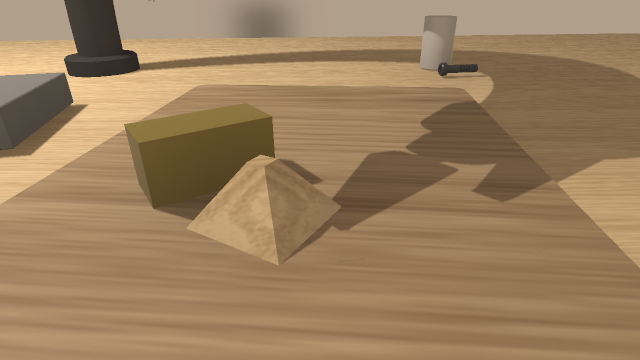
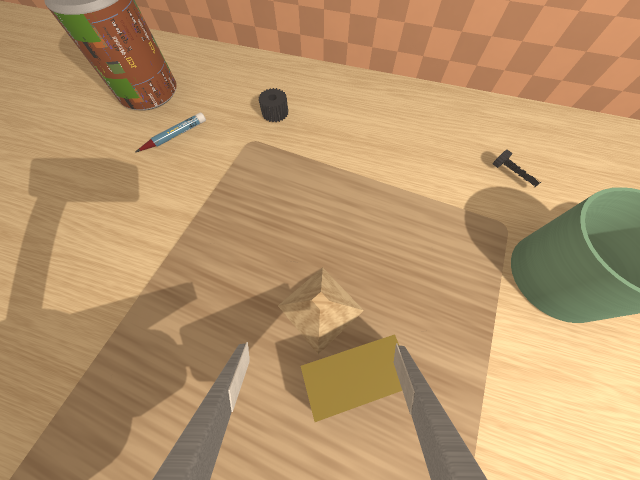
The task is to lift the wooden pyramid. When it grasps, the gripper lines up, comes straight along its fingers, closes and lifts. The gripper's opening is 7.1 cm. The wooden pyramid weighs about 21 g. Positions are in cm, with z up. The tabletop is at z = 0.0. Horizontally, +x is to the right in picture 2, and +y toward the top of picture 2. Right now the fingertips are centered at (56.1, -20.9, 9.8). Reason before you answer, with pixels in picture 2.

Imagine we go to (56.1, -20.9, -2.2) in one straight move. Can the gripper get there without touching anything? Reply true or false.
Path of the gripper's tip: (321, 352) to (321, 359)
Height above the table: 9.8 cm to -2.2 cm
After 6.0 cm, a finger hits the block at (373, 363).
Answer: false
